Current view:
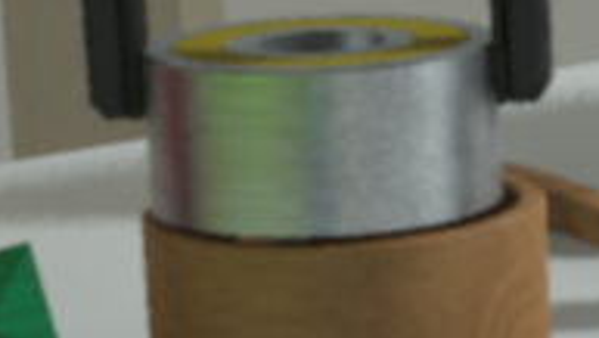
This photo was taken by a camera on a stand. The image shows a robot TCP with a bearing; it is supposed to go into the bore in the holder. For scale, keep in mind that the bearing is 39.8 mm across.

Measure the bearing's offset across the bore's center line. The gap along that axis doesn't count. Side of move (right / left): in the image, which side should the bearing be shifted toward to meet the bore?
Right

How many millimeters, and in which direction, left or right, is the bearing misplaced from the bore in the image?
1.8 mm, left
